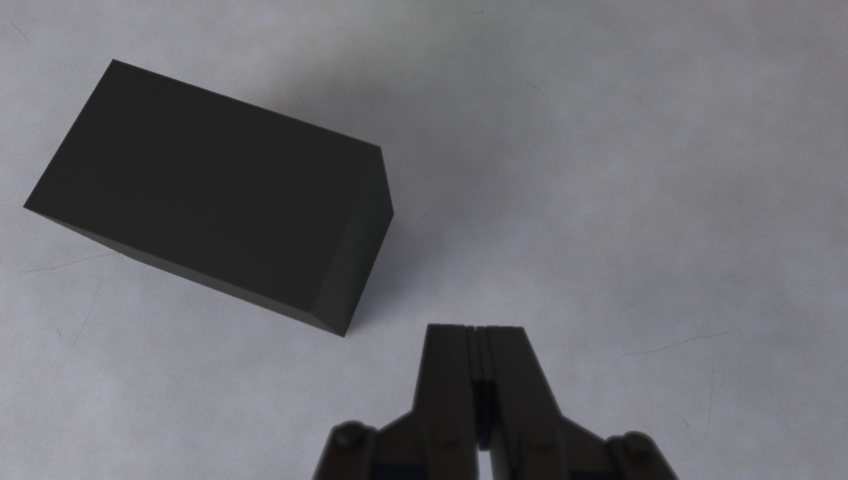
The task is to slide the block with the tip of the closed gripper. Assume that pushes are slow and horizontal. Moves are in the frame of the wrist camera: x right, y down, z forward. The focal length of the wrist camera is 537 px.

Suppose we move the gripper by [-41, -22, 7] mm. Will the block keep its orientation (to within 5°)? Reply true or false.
true
